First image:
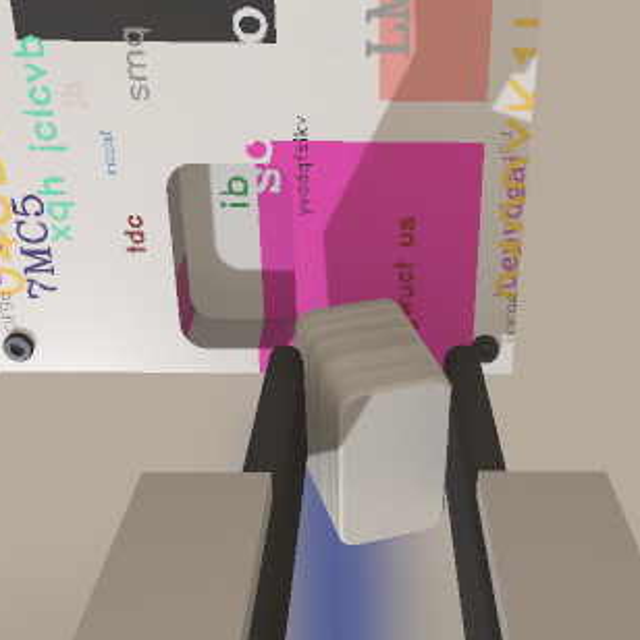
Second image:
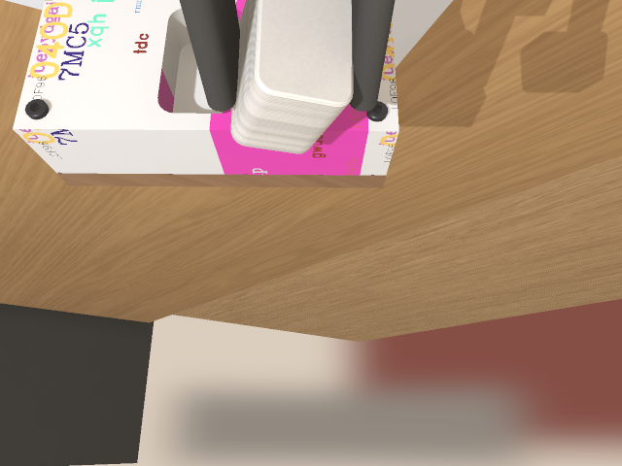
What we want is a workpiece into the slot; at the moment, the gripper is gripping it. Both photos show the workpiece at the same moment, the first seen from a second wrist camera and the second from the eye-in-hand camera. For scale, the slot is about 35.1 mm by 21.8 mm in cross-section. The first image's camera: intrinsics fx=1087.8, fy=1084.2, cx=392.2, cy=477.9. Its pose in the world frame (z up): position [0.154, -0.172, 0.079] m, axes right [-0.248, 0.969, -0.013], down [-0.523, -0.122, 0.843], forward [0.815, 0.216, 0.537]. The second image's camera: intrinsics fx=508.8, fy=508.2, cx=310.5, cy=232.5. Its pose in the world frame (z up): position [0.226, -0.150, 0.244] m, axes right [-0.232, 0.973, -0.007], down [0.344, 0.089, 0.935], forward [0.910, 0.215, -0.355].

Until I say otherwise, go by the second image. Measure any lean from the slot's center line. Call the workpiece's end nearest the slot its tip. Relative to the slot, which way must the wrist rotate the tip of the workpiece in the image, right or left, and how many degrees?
Right, 16 degrees
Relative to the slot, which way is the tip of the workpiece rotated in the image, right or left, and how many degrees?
Left, 16 degrees
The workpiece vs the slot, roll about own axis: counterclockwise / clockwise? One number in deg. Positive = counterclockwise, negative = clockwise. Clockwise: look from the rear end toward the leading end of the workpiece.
0
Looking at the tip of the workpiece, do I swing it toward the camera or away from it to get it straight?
Toward
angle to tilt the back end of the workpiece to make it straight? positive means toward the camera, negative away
-12°
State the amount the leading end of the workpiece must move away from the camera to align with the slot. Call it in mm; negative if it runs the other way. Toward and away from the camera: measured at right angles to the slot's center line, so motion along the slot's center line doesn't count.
22.1
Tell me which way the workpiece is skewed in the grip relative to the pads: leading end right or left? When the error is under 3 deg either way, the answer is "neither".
left
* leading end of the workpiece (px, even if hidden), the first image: (347, 379)
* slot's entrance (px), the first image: (234, 260)
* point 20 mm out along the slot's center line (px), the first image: (221, 305)
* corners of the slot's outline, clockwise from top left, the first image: (163, 162), (291, 163), (298, 349), (182, 348)
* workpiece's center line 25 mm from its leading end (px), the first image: (393, 463)
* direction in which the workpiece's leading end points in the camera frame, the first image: [-0.33, -0.61, 0.72]
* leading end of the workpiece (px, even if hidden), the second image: (273, 86)
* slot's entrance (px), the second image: (203, 58)
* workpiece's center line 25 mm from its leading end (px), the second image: (306, 24)
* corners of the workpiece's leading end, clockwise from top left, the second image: (239, 20), (310, 36), (307, 153), (232, 142)
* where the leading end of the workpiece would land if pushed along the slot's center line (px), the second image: (276, 115)
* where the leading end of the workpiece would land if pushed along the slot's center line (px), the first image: (348, 351)
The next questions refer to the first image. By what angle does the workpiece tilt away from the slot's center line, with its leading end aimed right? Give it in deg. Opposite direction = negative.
-20
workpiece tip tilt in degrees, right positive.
-20
